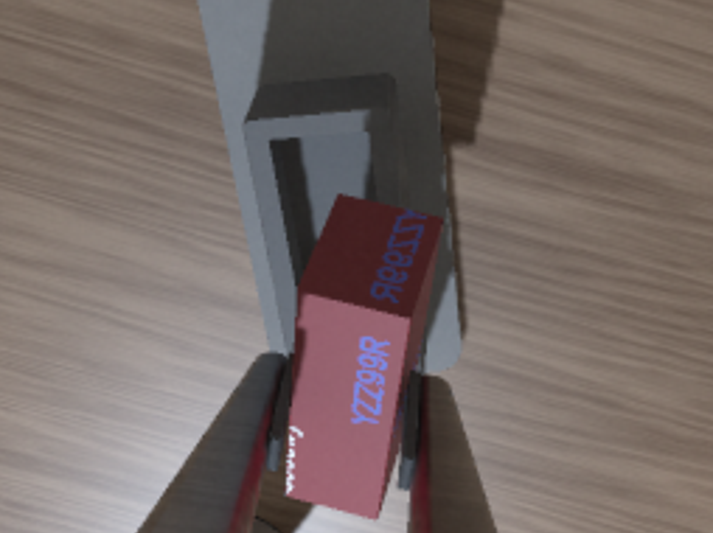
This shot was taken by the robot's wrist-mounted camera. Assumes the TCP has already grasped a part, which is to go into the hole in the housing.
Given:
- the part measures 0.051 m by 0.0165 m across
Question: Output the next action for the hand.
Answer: Tilt the part's tail end 8.5° to the right and 13.8° toward the viewer, pivoting on its leading end. Twist it 14.2° anticlockwise, as seen from its tail end. Shift the part 8 mm to the left and 2 mm away from the viewer. Then slide it straight in.
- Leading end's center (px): (375, 319)
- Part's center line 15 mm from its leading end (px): (352, 384)
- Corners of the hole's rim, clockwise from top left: (268, 139), (368, 131), (401, 379), (313, 384)
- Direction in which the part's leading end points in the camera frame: [0.26, -0.71, 0.66]
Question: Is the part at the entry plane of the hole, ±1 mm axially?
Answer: No
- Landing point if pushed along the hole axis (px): (382, 263)
